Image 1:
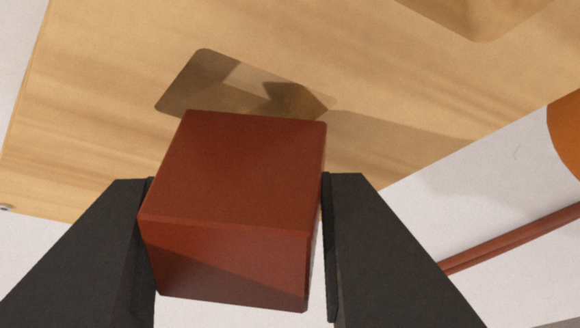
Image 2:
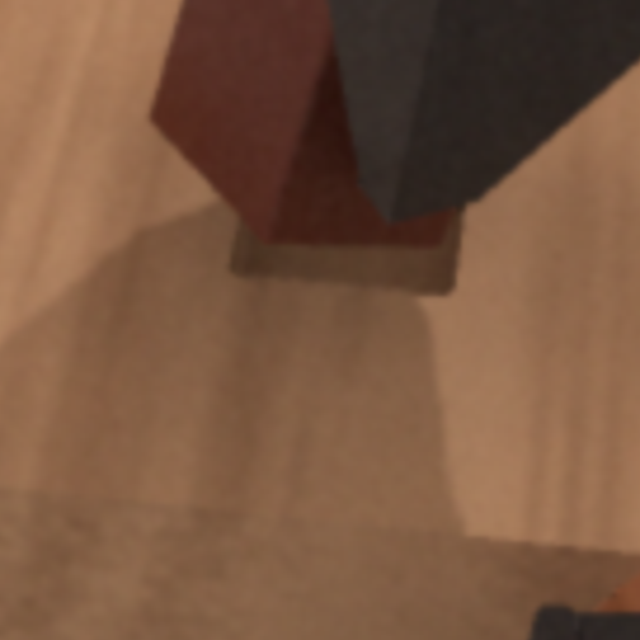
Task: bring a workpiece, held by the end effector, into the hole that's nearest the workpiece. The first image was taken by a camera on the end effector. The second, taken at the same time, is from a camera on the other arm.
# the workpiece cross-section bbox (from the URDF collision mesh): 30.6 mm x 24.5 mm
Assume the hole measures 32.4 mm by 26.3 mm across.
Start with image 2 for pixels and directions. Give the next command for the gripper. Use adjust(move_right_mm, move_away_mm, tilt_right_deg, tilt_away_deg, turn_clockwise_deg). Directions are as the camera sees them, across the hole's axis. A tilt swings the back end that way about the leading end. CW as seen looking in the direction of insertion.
adjust(7.5, 6.8, -15, -16, 33)
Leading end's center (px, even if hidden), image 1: (257, 155)
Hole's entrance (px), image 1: (244, 104)
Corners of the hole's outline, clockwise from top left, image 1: (200, 45), (341, 100), (277, 149), (151, 109)
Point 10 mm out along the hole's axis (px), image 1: (241, 145)
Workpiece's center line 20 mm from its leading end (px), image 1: (239, 221)
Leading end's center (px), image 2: (291, 185)
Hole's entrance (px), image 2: (354, 199)
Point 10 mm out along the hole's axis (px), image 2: (358, 131)
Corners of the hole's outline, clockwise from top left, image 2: (262, 108), (475, 126), (454, 298), (226, 277)
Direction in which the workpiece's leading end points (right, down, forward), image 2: [-0.25, 0.81, 0.53]
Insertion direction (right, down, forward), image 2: [0.03, 0.68, 0.73]
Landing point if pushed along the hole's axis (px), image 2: (289, 234)
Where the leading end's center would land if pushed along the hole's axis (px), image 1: (258, 128)

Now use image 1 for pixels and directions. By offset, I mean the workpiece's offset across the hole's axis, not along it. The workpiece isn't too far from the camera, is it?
Yes, it is.

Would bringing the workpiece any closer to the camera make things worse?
No

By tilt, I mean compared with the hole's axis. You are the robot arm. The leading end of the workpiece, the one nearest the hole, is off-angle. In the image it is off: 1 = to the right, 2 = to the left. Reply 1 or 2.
1
